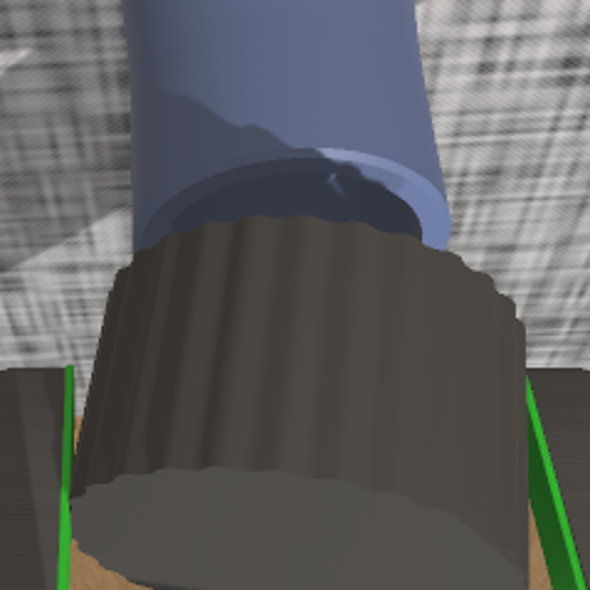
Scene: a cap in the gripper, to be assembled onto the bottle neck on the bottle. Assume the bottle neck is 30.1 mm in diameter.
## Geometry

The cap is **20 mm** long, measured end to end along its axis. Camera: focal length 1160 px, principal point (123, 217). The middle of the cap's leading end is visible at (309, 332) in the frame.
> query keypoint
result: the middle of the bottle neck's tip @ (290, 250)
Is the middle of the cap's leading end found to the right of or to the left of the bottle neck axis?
Right
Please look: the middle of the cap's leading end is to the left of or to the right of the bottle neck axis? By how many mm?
Right, 1.0 mm
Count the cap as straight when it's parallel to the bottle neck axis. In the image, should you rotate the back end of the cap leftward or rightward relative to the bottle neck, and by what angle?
Rightward, 10.0°
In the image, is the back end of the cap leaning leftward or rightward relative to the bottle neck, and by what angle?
Leftward, 10.0°
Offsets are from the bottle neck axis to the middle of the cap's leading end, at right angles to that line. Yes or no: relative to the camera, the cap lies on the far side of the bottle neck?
No
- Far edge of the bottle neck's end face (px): (297, 323)
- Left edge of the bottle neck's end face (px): (140, 264)
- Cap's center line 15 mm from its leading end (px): (292, 501)
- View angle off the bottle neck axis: 57.5°
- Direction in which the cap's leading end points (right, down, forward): [0.17, -0.82, 0.55]
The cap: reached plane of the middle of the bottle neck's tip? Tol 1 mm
No
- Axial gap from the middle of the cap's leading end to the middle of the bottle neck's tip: 12.3 mm
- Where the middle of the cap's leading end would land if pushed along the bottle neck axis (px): (297, 212)
